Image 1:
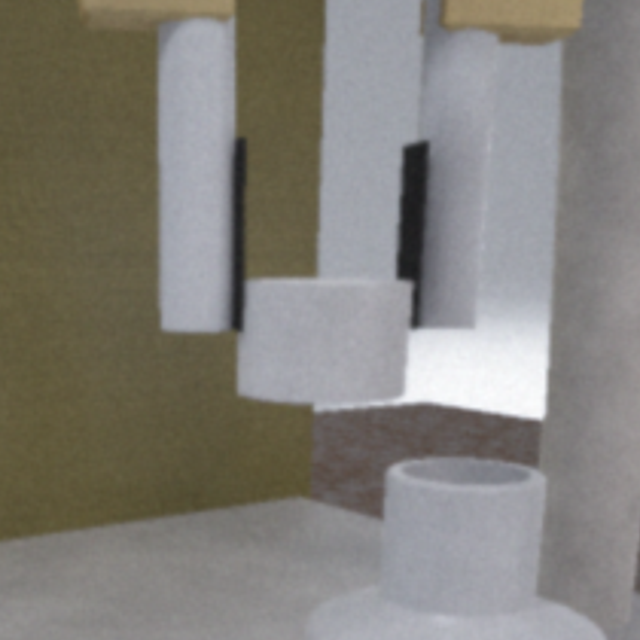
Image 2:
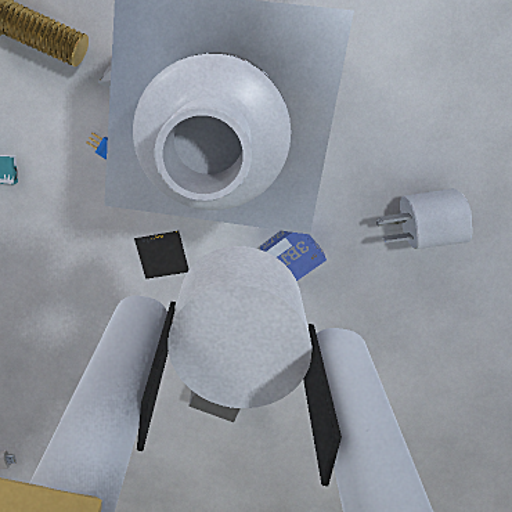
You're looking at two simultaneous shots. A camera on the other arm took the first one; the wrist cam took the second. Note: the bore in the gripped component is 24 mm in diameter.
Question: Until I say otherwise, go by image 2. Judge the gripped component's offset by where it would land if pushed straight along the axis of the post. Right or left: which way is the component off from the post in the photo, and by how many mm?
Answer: Right, 12.8 mm
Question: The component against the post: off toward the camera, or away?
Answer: away
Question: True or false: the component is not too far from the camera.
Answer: False
